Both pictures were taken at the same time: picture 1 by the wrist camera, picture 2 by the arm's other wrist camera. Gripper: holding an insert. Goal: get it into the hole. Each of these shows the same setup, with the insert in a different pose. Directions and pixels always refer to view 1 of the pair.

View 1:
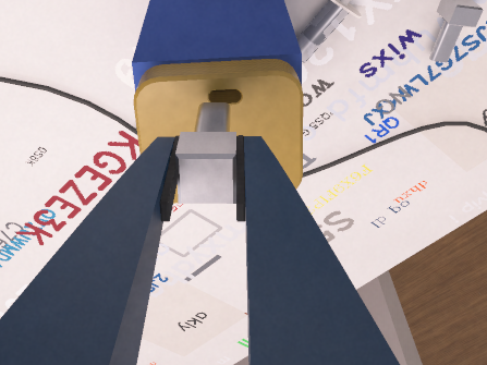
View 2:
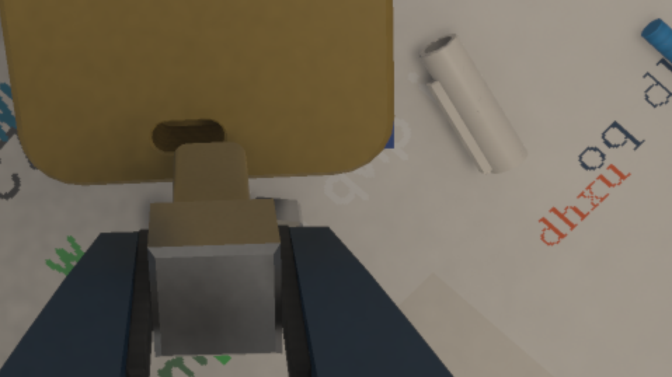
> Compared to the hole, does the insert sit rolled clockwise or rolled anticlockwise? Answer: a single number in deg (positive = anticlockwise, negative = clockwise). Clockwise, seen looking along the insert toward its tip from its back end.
-2
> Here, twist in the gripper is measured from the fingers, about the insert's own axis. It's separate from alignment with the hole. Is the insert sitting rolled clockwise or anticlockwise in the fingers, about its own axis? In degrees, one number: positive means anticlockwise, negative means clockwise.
0
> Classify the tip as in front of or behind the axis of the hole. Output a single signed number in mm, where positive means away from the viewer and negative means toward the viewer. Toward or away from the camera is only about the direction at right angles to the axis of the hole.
+0.4
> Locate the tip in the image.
[214, 108]
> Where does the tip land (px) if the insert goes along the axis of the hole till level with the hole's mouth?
[214, 98]

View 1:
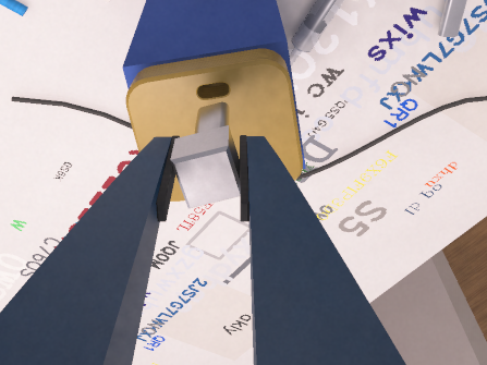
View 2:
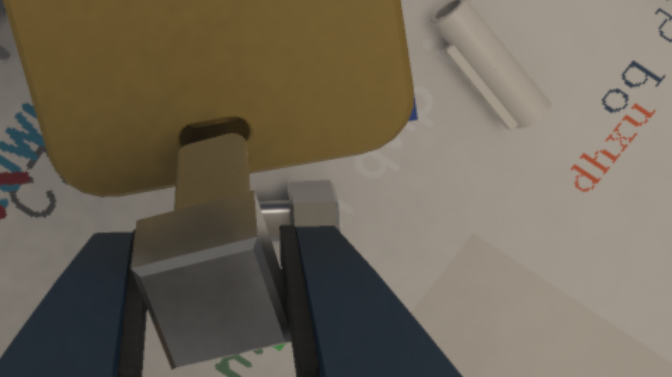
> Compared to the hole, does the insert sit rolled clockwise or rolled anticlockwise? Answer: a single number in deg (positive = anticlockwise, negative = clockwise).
+6
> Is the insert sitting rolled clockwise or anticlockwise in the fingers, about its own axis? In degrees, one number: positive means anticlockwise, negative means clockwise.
+15
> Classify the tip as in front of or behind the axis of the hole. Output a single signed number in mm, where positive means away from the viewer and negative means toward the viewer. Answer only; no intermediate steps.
+2.7
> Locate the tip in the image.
[213, 110]
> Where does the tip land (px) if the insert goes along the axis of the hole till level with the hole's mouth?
[214, 97]
